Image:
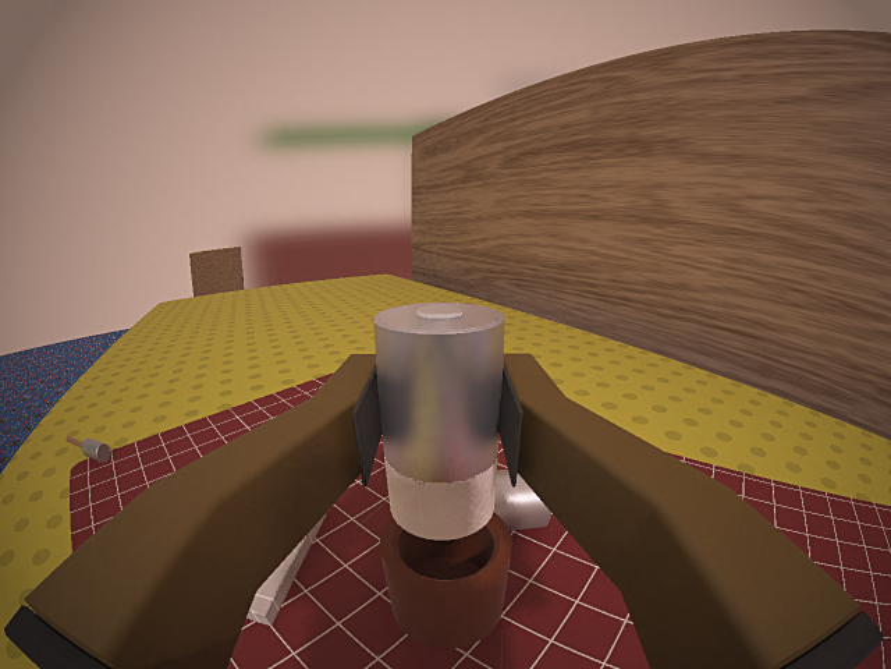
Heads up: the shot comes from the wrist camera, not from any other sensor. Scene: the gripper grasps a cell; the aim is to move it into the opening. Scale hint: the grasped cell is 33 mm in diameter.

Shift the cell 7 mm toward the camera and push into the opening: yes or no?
No. That move goes the wrong way. Move the cell 7 mm away from the camera. Then guide it straight in.

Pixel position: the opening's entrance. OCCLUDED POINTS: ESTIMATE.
[445, 539]

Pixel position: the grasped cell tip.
[442, 504]

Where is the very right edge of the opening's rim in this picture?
[494, 537]

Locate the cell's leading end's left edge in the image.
[390, 503]

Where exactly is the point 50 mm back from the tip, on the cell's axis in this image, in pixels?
[439, 355]

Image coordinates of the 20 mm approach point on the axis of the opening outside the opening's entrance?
[445, 500]

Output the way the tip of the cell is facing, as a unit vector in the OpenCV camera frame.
[-0.01, 0.96, 0.29]

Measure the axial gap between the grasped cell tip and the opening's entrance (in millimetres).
24 mm
